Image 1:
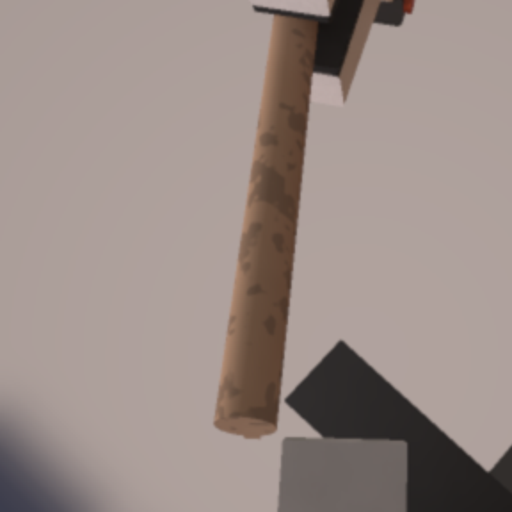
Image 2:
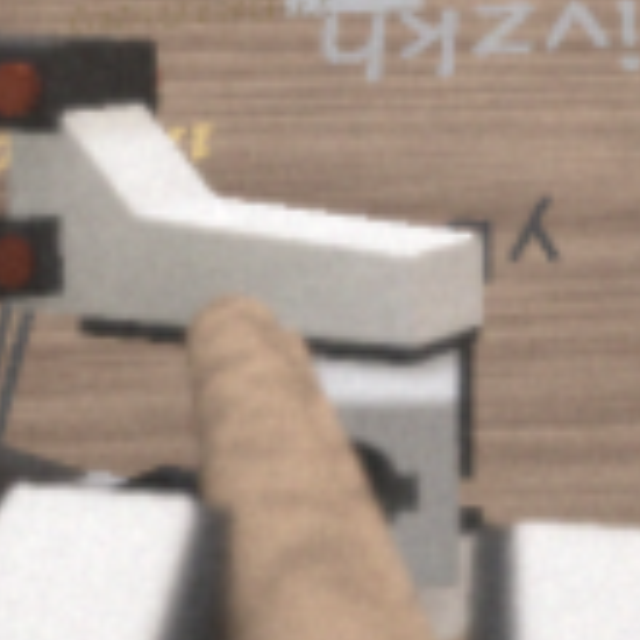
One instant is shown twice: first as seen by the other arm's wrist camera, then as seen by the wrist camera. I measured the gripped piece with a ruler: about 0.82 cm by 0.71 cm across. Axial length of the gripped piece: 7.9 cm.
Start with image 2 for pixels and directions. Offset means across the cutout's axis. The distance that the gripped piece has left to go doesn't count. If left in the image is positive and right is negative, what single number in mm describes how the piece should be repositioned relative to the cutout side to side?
-8.3 mm

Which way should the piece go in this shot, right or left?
It should go right.

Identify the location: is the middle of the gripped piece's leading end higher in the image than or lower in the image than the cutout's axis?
Higher

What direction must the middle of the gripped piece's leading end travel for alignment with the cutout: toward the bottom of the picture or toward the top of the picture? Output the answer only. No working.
Down

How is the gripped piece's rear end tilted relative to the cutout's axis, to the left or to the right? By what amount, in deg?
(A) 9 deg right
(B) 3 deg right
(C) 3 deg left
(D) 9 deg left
A

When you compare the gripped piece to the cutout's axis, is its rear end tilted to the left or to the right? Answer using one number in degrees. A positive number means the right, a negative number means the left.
9
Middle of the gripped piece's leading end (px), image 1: [245, 427]
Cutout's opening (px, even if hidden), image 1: [346, 446]
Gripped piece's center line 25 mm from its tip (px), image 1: [268, 242]
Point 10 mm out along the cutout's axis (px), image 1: [349, 369]
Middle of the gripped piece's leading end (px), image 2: [233, 342]
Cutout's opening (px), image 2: [347, 493]
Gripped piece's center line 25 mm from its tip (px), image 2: [253, 420]
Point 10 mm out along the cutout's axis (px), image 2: [339, 532]
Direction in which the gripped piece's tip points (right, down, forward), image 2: [-0.12, 0.02, 0.99]
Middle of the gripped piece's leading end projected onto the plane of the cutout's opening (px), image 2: [235, 340]
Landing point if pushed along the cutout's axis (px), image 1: [244, 435]

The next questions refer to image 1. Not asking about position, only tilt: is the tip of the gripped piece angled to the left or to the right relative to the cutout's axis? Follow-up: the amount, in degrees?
Left, 1 deg
